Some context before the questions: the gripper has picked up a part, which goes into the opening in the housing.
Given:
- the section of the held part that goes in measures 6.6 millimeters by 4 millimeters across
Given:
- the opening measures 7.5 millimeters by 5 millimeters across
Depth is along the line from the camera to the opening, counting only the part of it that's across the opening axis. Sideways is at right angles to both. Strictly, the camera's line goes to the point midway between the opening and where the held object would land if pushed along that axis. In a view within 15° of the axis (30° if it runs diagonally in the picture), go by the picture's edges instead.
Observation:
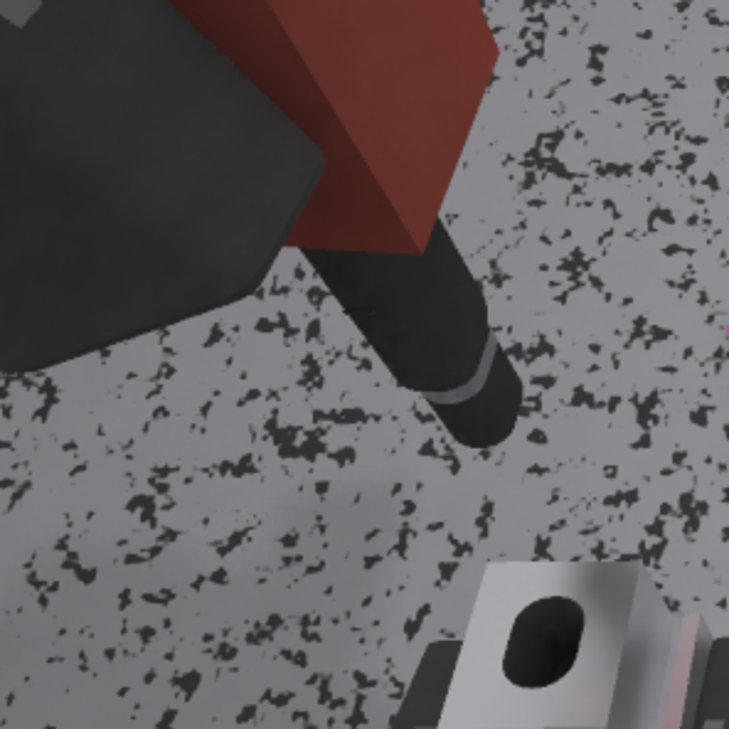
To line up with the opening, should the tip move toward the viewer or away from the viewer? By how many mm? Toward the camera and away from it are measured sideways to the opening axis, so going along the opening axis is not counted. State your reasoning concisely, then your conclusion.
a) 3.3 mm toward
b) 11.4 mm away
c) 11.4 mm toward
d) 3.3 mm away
Tip at (489, 411), opening at (544, 641)
Gap along the axis ≈ 9.6 mm
Pushed straight in, it lands at (546, 499)
Its miss has a component of 124.2 px away from the viewer
Scale that way ≈ 10.87 px/mm
Offset = 124.2 / 10.87 = 11.4 mm
Answer: c
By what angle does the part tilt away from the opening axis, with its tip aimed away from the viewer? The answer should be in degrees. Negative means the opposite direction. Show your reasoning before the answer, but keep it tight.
If it were straight, the part would be seen about 49° from end-on
It's seen about 44° from end-on
Its tail end leans 49 - 44 = 5° toward the viewer, so its tip points away from the viewer
Answer: 5
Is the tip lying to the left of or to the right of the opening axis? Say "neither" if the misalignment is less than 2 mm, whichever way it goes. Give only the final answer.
Right
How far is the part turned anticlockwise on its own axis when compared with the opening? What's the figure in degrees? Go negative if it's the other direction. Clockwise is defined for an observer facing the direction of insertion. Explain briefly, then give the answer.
Across its tip, its midline runs from (458, 409) to (520, 412)
Matched to the opening, that would run from (458, 410) to (520, 412)
So it's rolled about 2° clockwise
Answer: -2
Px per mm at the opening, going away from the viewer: 11.6
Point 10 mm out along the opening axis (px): (479, 558)
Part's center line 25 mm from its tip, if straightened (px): (255, 43)
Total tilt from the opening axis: 5 deg
